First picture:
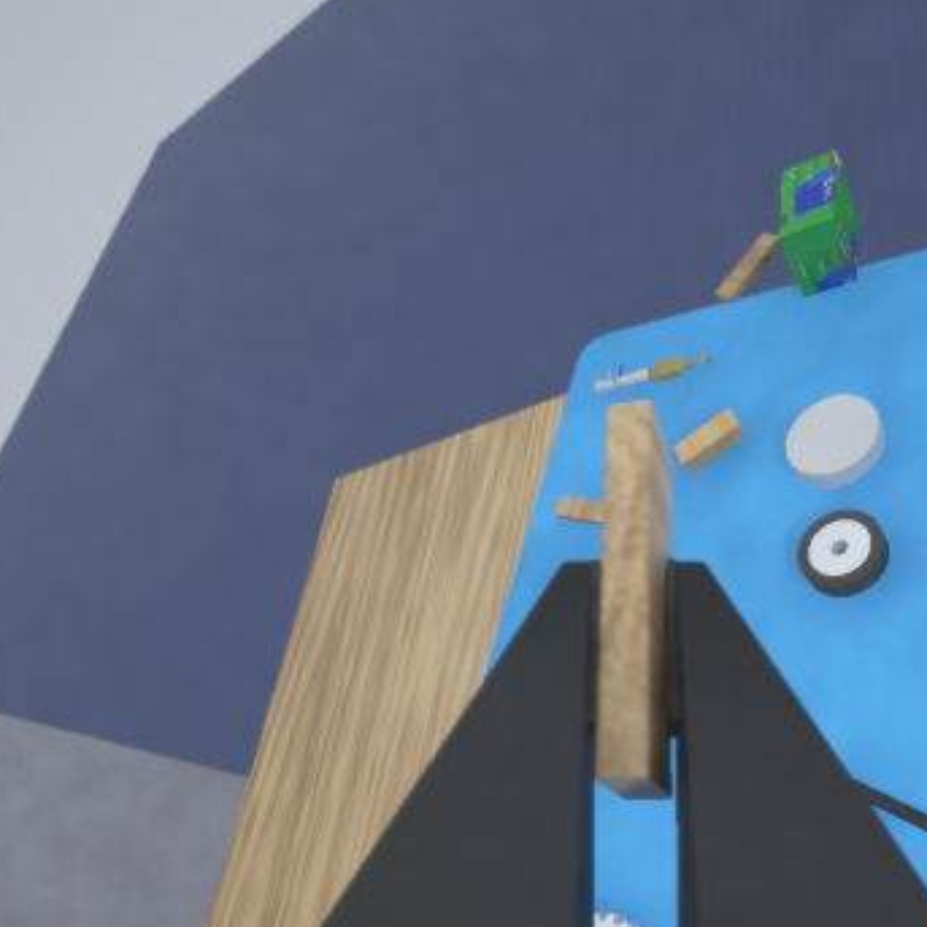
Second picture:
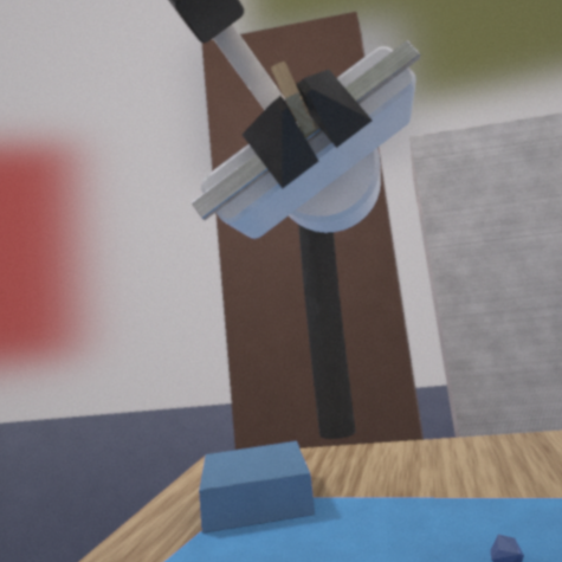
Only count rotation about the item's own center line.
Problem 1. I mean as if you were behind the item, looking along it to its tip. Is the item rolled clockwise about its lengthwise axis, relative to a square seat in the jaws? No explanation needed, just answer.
no
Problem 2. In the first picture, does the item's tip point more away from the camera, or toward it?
away
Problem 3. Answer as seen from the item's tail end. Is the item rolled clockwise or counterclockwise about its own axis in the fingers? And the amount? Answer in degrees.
counterclockwise, 13.9°
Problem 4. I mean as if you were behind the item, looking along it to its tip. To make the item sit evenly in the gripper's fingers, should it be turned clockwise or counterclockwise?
clockwise
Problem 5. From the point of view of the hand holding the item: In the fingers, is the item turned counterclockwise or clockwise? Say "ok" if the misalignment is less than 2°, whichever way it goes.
counterclockwise
